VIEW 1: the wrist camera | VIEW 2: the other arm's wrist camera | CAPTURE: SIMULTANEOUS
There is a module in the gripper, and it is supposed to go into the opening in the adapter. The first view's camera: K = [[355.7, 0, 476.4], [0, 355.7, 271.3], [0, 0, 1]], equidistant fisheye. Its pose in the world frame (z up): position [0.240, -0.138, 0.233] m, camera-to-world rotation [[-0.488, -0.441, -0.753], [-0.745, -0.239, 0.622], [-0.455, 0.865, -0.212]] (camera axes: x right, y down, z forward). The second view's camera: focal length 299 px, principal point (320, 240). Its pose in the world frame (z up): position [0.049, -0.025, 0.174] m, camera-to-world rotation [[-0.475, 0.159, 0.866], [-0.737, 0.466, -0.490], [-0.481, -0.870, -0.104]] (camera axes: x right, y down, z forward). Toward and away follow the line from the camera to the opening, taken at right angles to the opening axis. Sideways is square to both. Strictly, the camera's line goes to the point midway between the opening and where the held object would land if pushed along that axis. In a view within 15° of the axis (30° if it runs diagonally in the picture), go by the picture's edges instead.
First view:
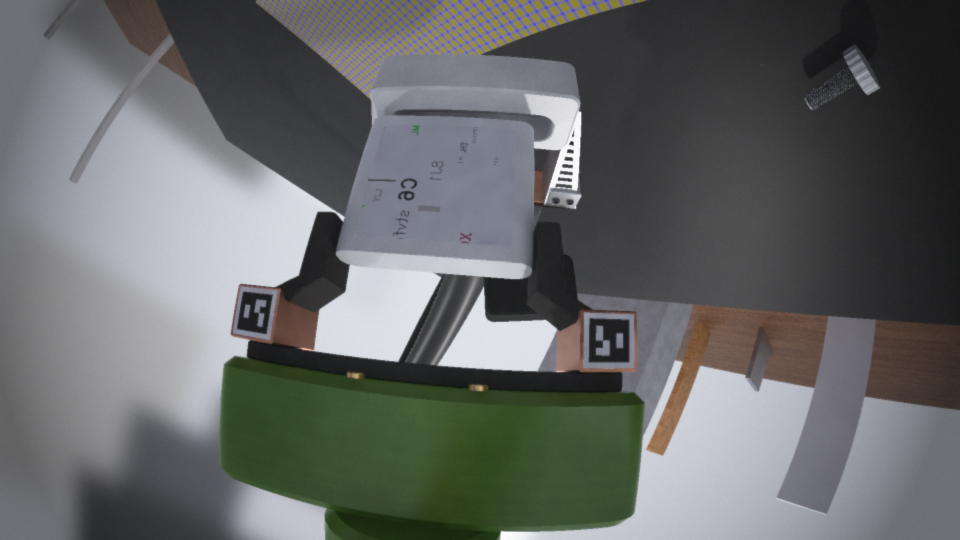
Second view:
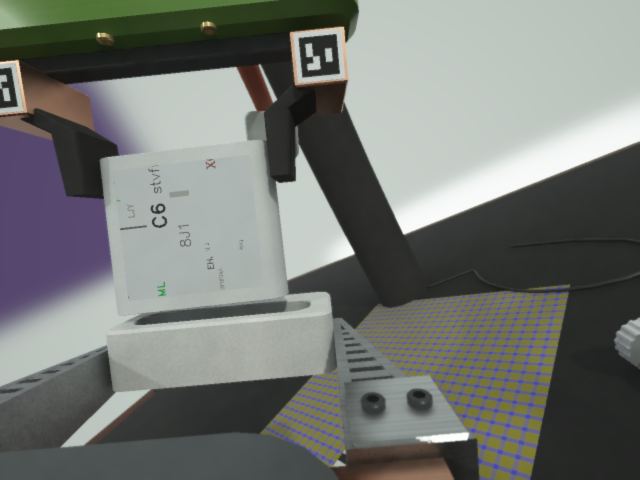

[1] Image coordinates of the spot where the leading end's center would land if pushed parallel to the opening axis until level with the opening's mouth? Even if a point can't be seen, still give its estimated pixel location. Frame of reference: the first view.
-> (452, 122)
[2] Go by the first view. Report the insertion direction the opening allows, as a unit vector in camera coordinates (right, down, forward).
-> [0.07, -0.95, 0.31]
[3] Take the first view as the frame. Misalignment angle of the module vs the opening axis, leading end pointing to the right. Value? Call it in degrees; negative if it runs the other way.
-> 1
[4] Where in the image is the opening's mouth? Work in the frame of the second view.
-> (225, 311)
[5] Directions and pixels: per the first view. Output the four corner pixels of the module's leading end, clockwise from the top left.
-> (370, 115), (536, 122), (531, 146), (378, 139)
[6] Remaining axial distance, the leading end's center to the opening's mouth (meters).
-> 0.0036 m
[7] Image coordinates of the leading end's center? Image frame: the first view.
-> (451, 129)
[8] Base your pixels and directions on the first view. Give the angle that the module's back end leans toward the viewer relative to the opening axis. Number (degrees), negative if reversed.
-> 2
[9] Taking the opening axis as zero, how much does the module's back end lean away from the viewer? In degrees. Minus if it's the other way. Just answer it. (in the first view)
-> -2
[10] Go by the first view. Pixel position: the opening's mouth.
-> (471, 124)
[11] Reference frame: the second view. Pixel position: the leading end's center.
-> (205, 303)
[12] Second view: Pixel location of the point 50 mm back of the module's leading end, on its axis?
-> (190, 171)
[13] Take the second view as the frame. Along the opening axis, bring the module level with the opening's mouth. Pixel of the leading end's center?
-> (206, 312)
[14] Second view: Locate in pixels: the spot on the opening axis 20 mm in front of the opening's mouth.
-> (219, 258)
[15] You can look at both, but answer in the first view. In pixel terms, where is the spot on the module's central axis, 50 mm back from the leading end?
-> (433, 245)
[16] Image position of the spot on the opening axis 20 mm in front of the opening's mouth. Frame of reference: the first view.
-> (467, 165)
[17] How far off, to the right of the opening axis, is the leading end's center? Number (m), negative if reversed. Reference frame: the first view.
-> -0.0074
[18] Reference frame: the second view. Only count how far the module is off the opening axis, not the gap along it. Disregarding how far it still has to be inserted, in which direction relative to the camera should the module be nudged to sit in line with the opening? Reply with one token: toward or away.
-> toward
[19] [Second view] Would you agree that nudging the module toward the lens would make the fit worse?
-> No
